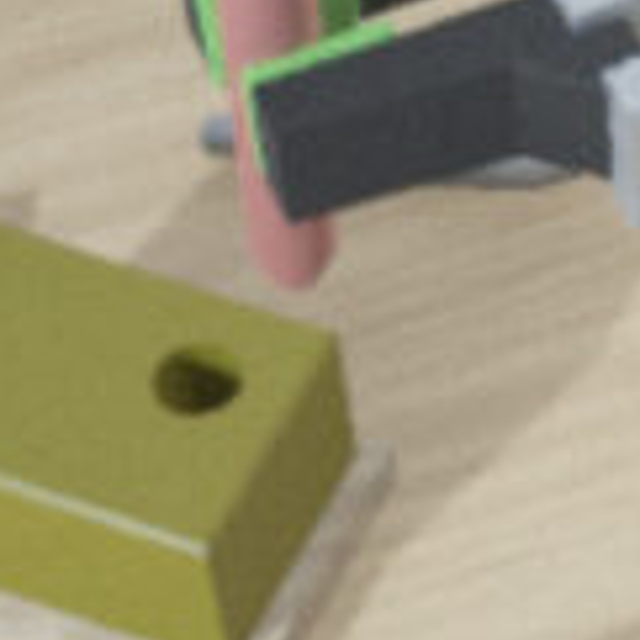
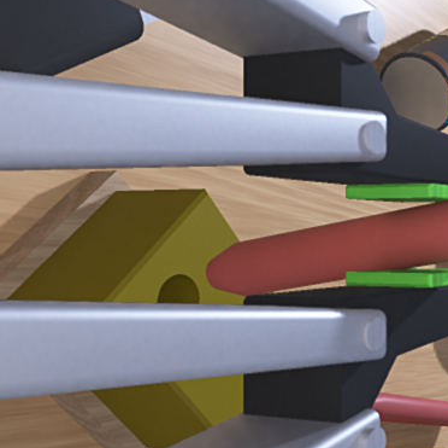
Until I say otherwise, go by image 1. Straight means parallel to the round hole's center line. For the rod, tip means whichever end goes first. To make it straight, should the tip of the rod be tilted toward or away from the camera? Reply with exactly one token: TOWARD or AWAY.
TOWARD

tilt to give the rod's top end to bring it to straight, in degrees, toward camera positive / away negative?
-9°

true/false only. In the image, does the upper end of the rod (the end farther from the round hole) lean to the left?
false

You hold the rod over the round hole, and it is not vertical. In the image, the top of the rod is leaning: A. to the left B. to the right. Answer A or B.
B

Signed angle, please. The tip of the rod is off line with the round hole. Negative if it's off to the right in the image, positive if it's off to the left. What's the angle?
2°

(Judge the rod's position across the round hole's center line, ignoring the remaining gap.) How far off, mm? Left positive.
-14 mm

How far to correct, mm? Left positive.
14 mm

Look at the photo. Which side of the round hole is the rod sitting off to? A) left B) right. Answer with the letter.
B
